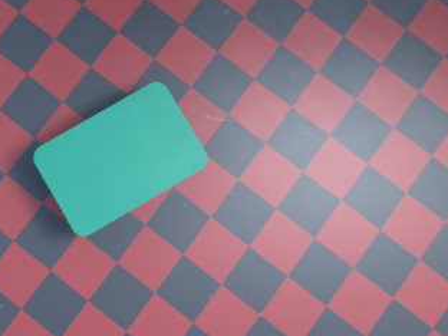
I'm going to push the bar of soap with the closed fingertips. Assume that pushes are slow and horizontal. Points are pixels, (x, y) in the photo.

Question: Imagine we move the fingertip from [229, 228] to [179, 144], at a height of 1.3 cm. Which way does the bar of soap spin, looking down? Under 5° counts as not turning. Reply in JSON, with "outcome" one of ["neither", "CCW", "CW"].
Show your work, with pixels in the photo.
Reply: In the photo, it goes mostly up.
The center of mass is at [117, 158].
The push's line passes right of the center of mass.
Pushing up, right of the center of mass, turns it counterclockwise.
Answer: {"outcome": "CCW"}
